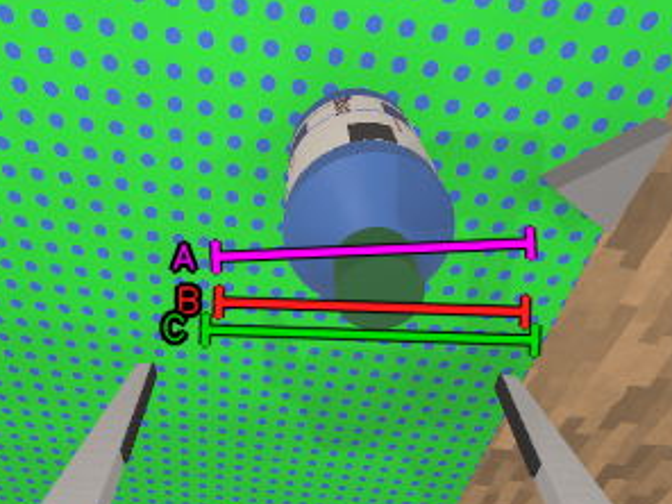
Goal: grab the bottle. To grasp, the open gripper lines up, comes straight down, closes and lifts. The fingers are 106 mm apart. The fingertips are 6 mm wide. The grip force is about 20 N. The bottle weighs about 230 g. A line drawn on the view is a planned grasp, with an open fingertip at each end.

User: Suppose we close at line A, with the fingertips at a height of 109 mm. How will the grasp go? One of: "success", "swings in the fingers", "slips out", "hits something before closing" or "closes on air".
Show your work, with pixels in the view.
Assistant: Open fingertips: (215, 256) and (530, 243)
Way in: clear.
The fingers overlap it by 20 mm from their tips.
Width at the pads: 27 mm
Once gripped, the pads press on it about 15° from head-on.
Weight: about 230 g
Center of mass: (359, 195), 5 mm horizontally from the middle of where it's gripped
The pads can hold that.
Answer: success
